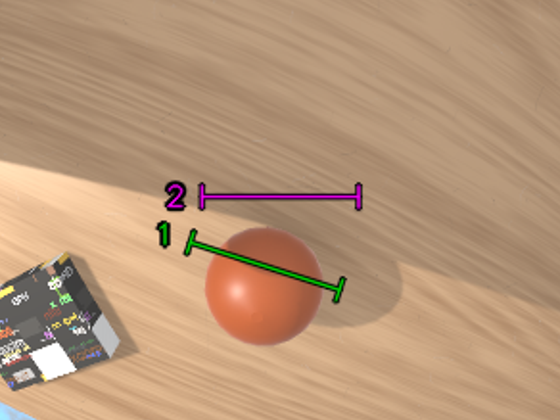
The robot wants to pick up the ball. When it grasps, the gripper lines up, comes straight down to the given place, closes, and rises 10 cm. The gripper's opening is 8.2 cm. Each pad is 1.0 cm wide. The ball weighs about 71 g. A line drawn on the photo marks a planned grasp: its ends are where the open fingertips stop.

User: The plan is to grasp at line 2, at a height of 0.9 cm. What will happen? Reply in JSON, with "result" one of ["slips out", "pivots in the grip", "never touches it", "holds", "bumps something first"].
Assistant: {"result": "never touches it"}
